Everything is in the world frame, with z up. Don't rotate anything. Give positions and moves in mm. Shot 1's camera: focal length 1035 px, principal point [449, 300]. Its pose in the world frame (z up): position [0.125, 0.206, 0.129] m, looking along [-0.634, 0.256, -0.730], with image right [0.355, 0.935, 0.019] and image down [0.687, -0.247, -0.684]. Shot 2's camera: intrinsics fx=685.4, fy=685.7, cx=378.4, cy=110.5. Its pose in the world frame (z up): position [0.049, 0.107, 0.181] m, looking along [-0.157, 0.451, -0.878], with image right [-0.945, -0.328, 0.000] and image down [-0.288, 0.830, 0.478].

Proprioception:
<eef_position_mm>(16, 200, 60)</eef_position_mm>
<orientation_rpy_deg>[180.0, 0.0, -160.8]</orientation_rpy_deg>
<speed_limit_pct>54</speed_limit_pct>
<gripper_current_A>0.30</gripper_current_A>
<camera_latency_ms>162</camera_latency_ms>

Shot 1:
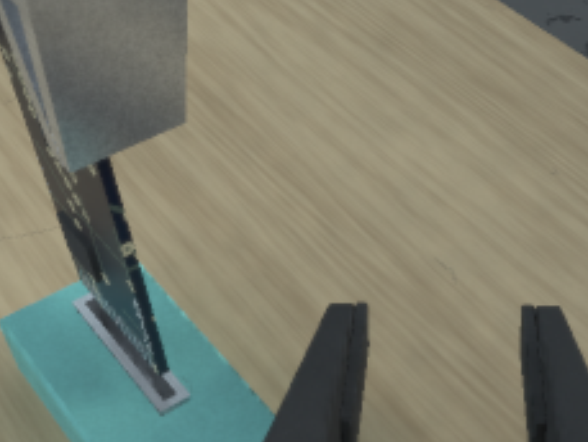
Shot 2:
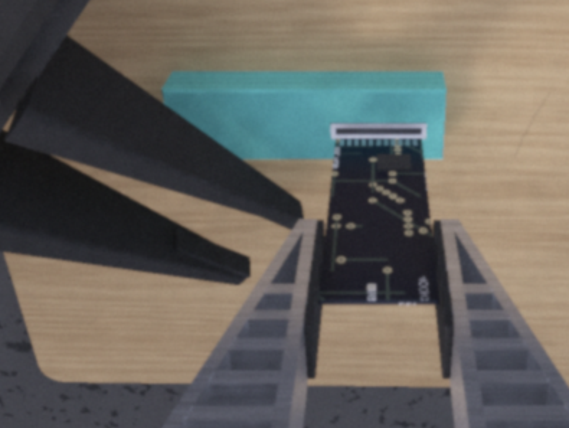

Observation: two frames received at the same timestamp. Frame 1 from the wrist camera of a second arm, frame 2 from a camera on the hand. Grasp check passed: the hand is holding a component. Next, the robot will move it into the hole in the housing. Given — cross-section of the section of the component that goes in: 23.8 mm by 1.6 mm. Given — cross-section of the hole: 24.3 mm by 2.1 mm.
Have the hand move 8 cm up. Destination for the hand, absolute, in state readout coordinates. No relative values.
(16, 200, 140)
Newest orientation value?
[180.0, 0.0, -160.8]
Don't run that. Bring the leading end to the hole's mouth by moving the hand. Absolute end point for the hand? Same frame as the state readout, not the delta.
(16, 200, 55)
